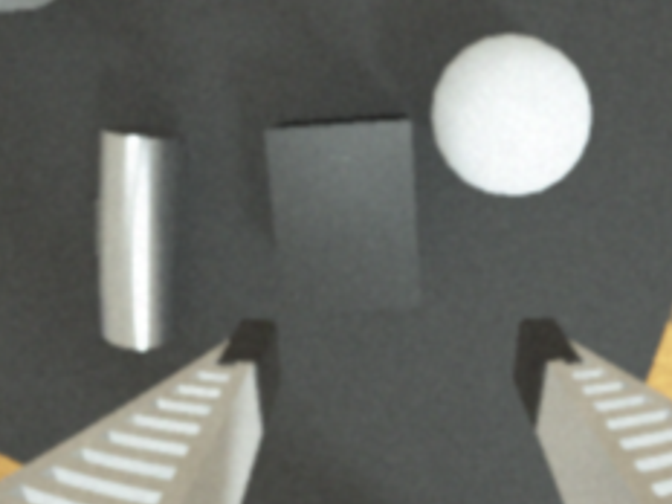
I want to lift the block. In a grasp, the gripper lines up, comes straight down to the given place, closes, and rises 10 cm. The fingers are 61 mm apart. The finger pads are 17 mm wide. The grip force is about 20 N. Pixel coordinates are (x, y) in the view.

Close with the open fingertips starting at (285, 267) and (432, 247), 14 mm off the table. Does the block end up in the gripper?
Yes
